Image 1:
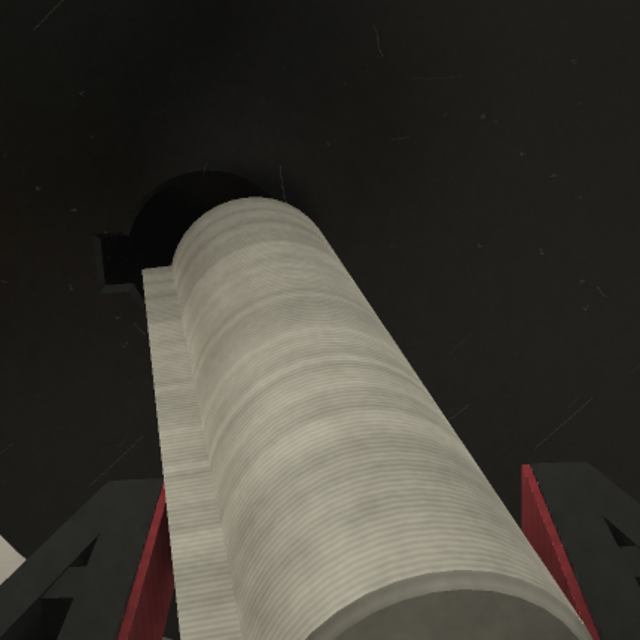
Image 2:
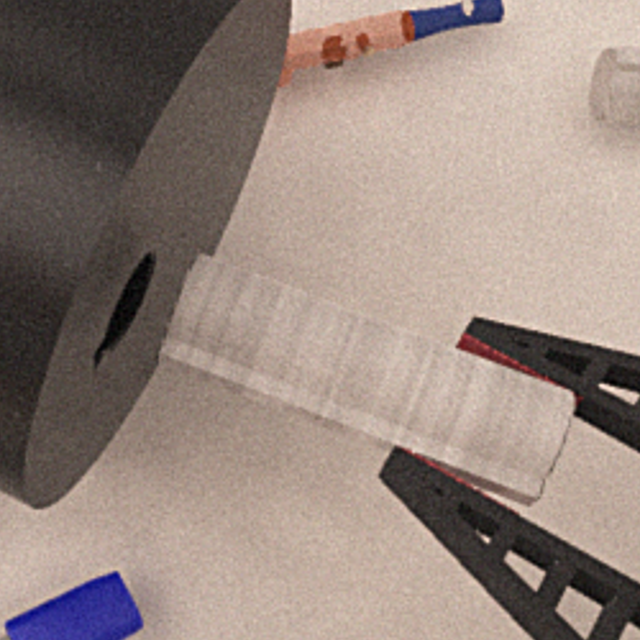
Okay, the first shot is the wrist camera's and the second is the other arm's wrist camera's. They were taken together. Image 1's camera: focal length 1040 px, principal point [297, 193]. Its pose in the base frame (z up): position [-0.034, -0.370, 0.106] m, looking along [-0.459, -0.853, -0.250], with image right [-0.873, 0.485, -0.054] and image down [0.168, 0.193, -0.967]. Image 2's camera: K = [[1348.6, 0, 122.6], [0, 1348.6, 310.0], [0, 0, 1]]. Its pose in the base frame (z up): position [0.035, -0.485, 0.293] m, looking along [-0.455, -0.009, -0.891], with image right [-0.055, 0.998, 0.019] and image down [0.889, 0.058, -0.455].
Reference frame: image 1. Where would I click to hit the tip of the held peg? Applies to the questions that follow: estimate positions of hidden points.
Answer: [251, 273]
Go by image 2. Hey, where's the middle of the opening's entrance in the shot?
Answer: [129, 303]
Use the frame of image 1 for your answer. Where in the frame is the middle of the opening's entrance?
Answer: [208, 255]
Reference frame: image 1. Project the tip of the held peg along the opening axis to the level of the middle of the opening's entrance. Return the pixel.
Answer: [249, 253]
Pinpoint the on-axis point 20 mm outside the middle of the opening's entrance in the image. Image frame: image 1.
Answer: [207, 312]
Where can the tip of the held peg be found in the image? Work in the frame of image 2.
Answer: [180, 300]
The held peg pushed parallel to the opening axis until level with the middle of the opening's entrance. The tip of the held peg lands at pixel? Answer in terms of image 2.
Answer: [142, 282]
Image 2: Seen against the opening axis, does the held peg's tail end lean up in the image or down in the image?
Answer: Up
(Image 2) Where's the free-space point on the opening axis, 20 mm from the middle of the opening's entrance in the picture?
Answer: [224, 348]
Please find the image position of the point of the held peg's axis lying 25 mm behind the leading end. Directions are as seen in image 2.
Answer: [304, 347]
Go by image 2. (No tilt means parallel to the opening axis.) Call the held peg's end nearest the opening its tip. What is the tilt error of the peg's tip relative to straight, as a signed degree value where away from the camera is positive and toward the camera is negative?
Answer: -4°
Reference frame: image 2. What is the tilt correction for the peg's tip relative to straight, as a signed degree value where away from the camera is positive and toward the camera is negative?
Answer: +4°
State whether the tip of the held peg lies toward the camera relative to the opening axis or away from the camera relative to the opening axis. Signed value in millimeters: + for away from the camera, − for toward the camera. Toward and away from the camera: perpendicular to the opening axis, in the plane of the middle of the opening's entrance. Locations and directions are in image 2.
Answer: +2
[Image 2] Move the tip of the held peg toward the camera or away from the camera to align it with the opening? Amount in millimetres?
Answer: 2 mm toward
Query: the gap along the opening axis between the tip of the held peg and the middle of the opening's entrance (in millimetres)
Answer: 8
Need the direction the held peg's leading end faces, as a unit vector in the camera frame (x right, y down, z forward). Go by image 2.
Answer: [-0.93, -0.35, 0.14]
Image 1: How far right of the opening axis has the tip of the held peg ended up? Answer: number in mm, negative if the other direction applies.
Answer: +5
